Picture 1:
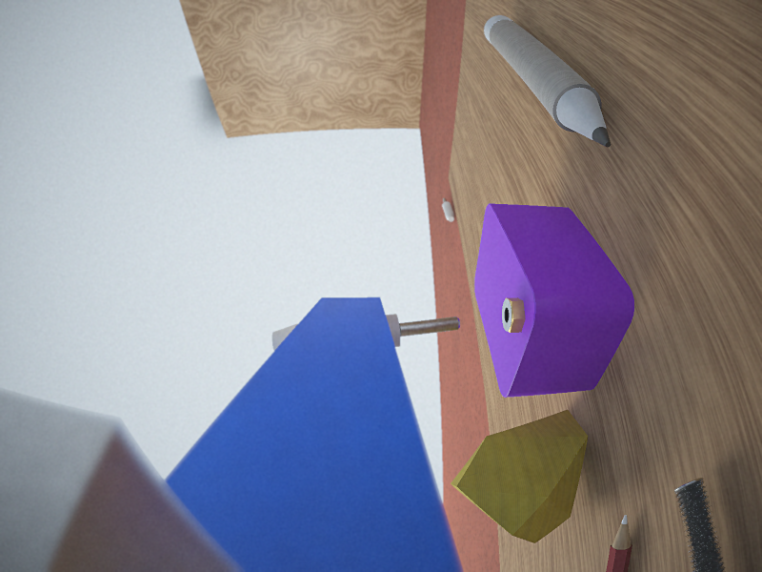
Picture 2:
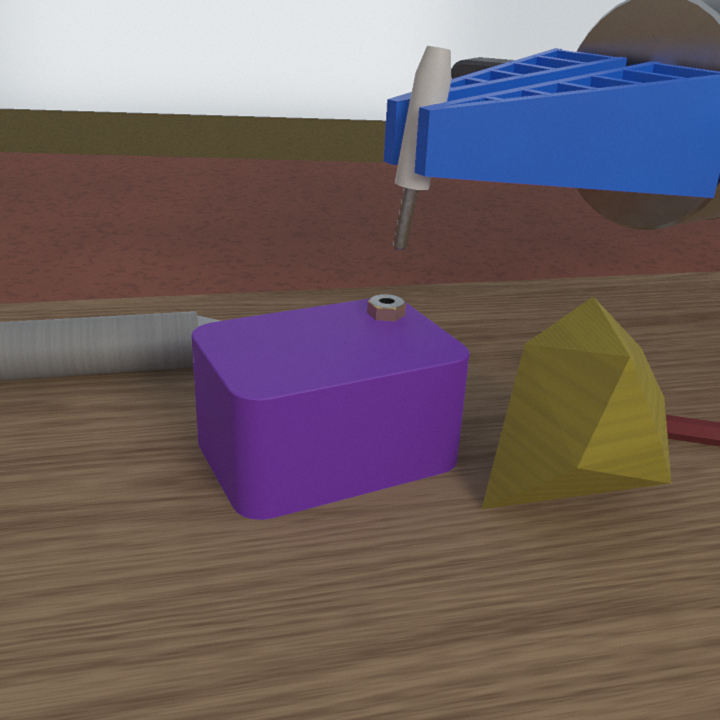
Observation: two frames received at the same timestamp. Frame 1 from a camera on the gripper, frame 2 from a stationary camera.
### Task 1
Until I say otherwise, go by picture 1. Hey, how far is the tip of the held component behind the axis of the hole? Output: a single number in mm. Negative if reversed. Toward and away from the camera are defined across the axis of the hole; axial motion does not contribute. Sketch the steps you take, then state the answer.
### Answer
Picture 1: tip at [458, 322], hole at [506, 315]
Picture 2: tip at [399, 248], hole at [386, 301]
Let g be the gap along the axis, d the offset away from picture 1's camera, and s the offset downward in picture 1
s ≈ 2.1 mm
In picture 1 it looks 14.1 mm out along the axis: 0.95 g + 0.31 d = 14.1
In picture 2 it looks 14.9 mm out along the axis: 0.93 g - 0.36 d - 0.11 s = 14.9
Solving: g = 15.5 mm, d = -2.0 mm
=> -2.0
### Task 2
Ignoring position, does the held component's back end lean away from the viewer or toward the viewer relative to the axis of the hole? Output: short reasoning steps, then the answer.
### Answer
Tip at [458, 322]
50 mm back along its center line: [286, 341]
If it were straight, that would be at [288, 322]
The difference has a component of 3.6 px toward the viewer
At about 0.86 px/mm, that's 3.6 / 0.86 = 4.2 mm
Its back end leans asin(4.2 / 50) = 5° that way, so its tip points away from the viewer
=> Toward
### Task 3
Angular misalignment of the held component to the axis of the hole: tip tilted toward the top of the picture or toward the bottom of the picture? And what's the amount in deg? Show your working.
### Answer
Tip at [458, 322]
50 mm back along its center line: [286, 341]
If it were straight, that would be at [288, 322]
The difference has a component of 18.0 px toward the bottom of the picture
At about 3.44 px/mm, that's 18.0 / 3.44 = 5.2 mm
Its back end leans asin(5.2 / 50) = 6° that way, so its tip points toward the top of the picture
=> Up, 6 degrees
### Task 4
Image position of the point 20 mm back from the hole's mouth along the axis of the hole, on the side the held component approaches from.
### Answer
[442, 316]
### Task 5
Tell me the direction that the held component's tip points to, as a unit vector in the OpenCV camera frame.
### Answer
[0.99, -0.10, 0.07]
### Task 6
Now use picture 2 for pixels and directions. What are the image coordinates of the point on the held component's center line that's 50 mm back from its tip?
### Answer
[435, 62]
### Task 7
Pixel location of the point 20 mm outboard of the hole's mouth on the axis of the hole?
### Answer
[390, 234]
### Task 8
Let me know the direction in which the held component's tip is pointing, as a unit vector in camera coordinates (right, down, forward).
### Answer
[-0.17, 0.90, 0.40]
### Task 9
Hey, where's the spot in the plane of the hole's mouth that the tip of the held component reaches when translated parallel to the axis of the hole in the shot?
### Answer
[396, 299]
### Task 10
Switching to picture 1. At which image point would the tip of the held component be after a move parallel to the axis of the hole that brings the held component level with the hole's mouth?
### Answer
[509, 321]
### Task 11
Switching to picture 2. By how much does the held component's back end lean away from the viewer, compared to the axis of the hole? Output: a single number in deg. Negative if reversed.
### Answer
3
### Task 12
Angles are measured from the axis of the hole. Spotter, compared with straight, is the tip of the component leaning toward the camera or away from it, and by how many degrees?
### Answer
Toward the camera, 3°
